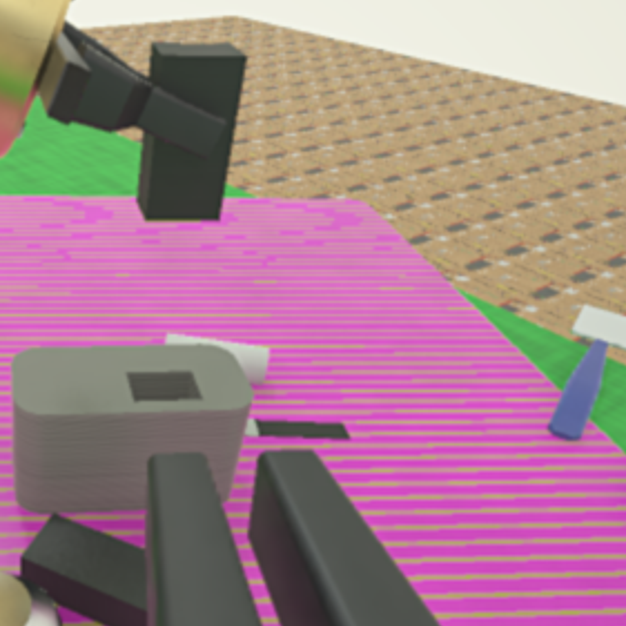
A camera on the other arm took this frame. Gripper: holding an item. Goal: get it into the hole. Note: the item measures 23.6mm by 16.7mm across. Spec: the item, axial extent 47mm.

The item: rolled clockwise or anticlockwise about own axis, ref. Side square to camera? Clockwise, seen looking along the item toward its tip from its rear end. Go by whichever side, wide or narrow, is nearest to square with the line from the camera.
Anticlockwise
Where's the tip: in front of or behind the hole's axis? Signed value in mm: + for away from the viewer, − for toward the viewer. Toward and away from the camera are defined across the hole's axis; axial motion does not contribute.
2.0
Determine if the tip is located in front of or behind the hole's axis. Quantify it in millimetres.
Behind, 2.0 mm
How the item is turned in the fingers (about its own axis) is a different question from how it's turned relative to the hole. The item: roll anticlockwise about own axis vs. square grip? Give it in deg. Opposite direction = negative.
0
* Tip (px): [176, 211]
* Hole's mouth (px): [163, 385]
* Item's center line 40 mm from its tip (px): [194, 76]
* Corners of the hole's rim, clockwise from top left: [125, 372], [191, 370], [203, 399], [133, 401]
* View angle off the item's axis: 69°
